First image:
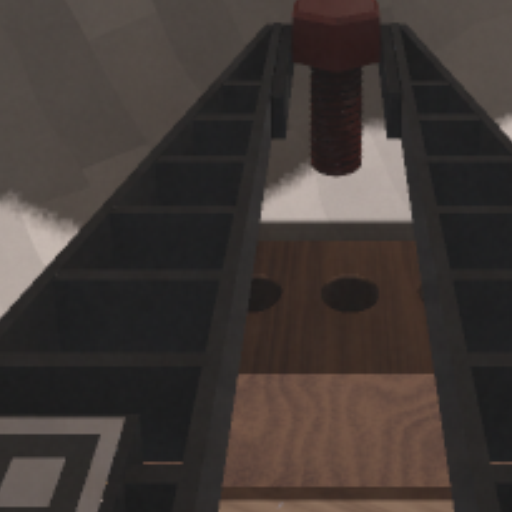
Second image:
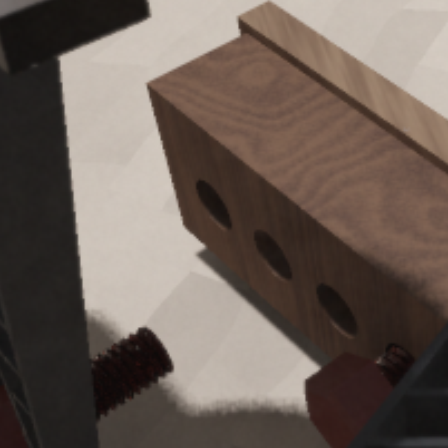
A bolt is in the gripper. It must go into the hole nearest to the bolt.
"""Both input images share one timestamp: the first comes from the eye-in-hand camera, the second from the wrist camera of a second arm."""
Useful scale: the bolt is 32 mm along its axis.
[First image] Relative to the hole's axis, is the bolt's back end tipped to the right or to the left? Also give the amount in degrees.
0°
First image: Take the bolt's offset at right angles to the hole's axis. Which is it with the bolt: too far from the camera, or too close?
Too far from the camera, 1.6 mm.
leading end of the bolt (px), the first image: [336, 164]
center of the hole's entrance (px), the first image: [350, 292]
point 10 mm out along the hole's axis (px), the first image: [350, 247]
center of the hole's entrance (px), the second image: [272, 255]
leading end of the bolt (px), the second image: [158, 348]
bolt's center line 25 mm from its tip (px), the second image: [25, 434]
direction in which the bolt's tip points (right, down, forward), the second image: [0.70, -0.48, 0.53]
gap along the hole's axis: 26.7 mm
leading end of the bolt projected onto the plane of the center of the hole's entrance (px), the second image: [282, 269]
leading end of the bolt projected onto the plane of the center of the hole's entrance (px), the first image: [336, 287]
